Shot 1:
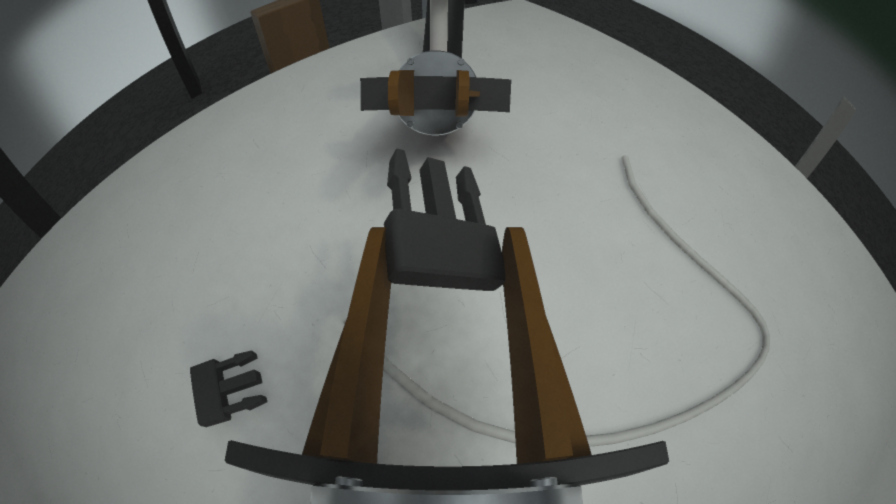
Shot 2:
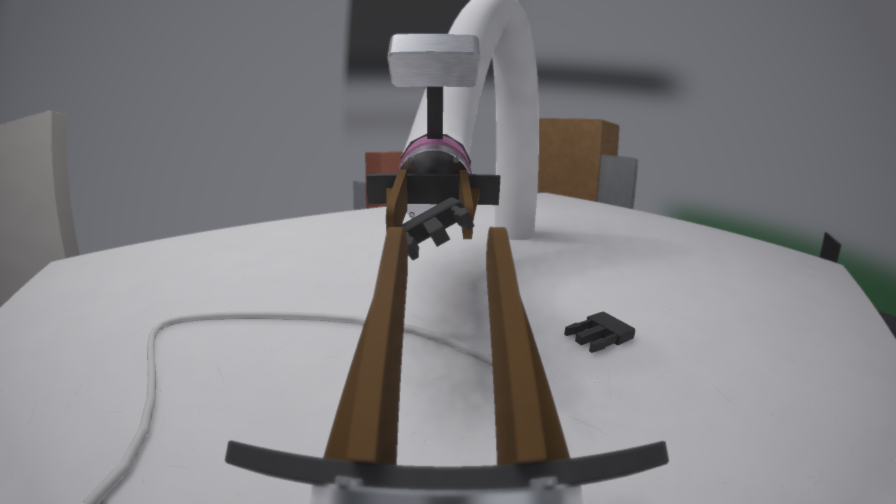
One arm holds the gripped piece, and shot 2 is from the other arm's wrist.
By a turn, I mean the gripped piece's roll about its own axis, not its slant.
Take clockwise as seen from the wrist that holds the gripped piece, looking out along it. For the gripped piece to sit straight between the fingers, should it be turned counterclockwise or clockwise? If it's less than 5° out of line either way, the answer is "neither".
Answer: counterclockwise
